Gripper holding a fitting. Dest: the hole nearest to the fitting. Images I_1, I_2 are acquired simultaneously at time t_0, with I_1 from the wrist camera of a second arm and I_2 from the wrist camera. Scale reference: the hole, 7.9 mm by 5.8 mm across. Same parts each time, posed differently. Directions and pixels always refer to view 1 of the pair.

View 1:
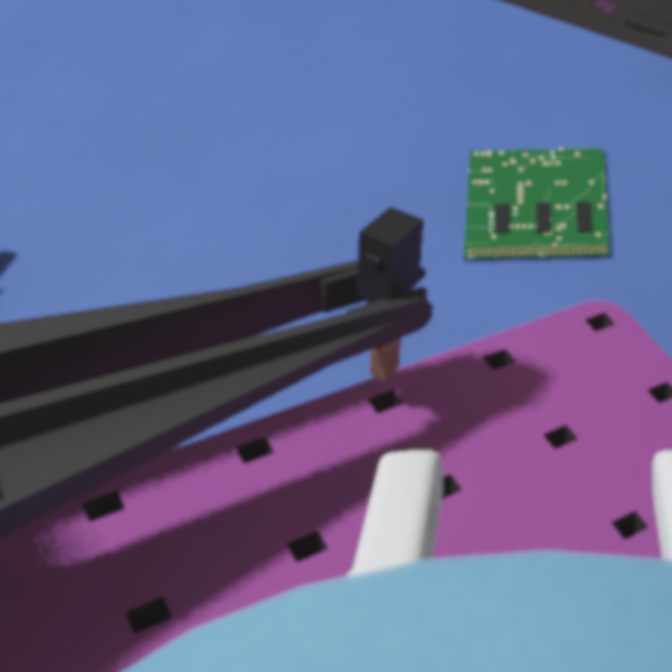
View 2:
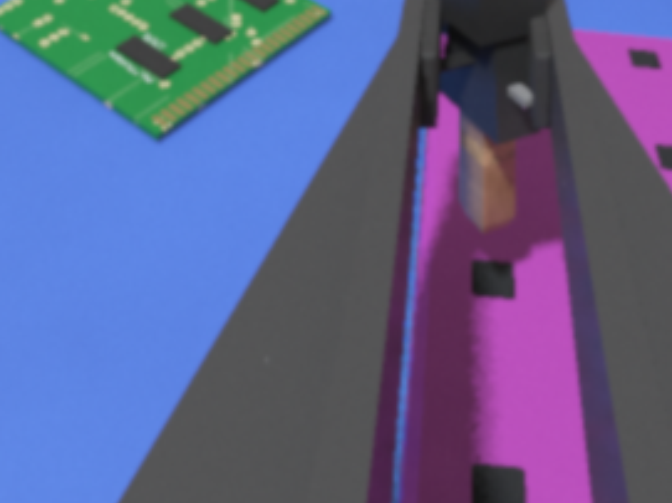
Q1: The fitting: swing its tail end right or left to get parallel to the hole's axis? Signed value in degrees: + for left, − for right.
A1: -3
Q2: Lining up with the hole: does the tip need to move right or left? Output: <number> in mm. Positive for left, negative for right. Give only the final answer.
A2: -1.1
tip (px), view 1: [384, 374]
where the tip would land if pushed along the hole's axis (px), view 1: [381, 396]

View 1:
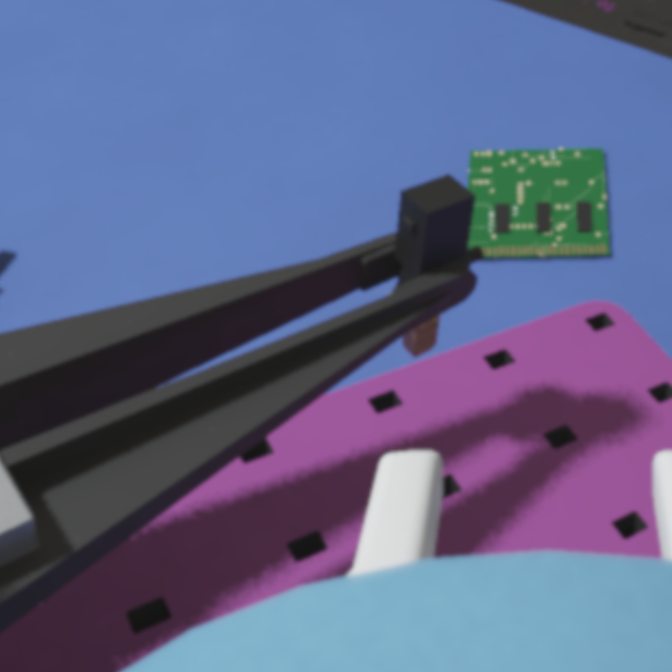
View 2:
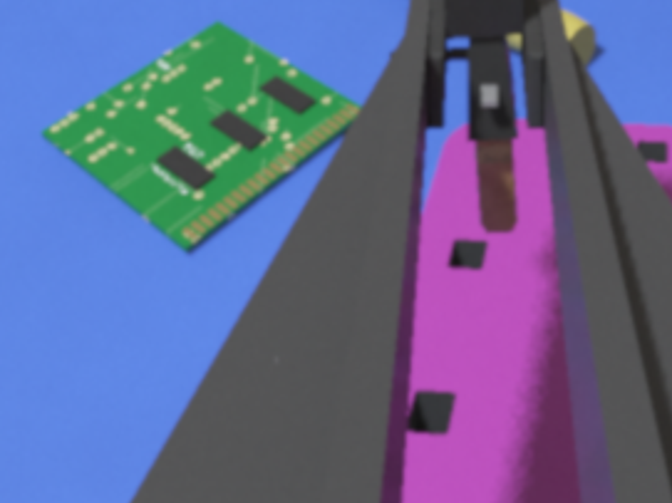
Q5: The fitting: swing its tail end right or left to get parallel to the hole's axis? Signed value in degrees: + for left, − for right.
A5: -1
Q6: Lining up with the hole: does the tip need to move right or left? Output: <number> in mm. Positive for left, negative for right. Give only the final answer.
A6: 6.3
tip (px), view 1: [418, 350]
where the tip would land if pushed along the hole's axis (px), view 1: [407, 425]
